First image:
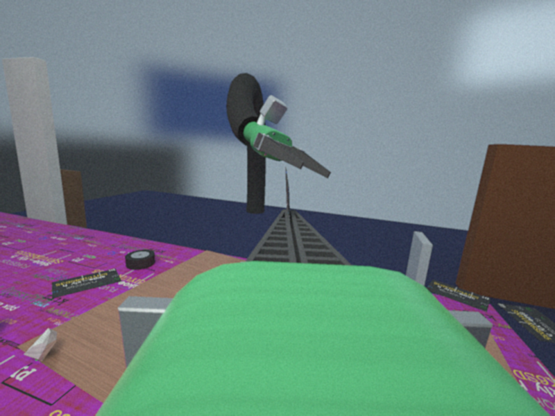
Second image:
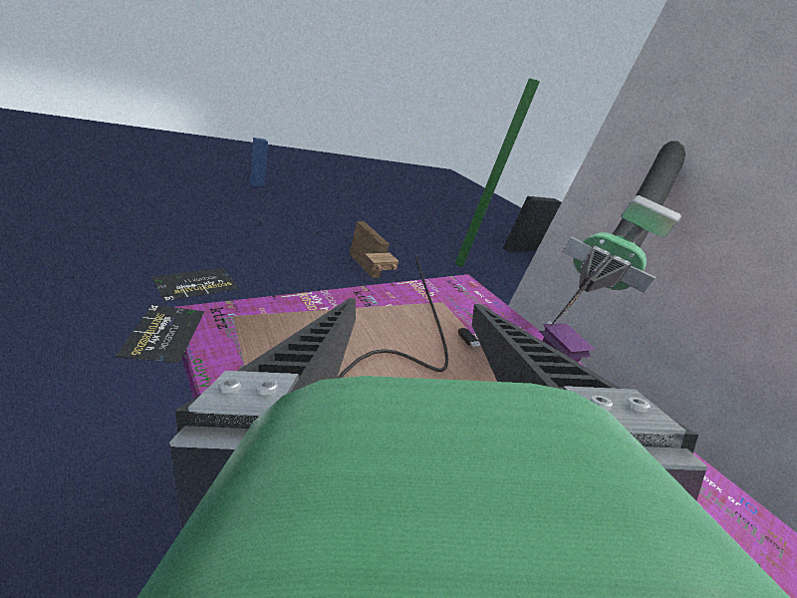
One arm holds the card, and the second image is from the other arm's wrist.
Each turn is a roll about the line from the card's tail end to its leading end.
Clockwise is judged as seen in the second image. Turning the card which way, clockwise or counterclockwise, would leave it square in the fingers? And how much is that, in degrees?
Counterclockwise, 5°

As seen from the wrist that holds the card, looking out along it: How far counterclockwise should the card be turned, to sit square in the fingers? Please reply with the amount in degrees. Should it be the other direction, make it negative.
-5

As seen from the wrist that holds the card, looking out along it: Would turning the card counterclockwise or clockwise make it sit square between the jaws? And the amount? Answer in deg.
Clockwise, 5°
